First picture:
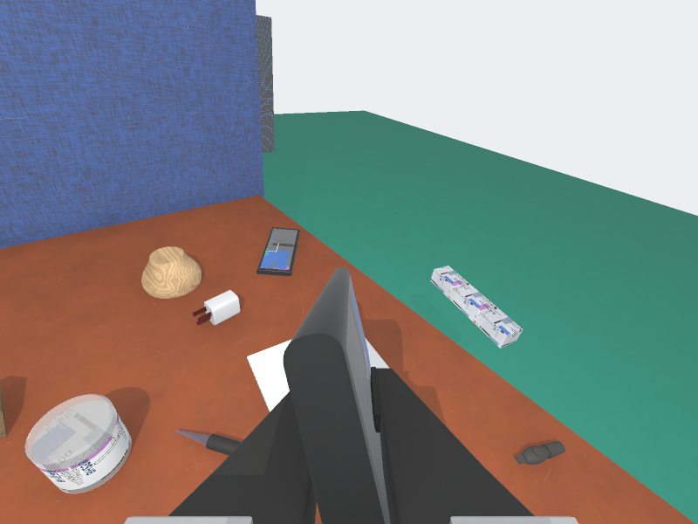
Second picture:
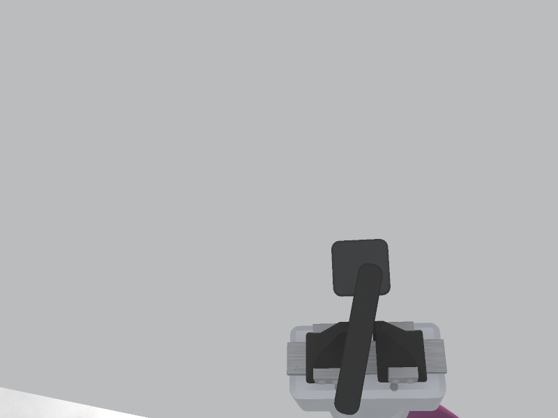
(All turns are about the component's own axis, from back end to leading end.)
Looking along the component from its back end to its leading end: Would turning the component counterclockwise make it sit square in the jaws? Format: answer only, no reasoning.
no
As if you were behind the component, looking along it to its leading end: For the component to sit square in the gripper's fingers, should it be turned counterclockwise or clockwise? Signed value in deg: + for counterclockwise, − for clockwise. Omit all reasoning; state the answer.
-13
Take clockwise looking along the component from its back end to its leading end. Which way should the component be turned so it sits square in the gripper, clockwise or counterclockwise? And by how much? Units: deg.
13° clockwise
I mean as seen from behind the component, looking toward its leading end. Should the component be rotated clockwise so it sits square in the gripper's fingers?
yes
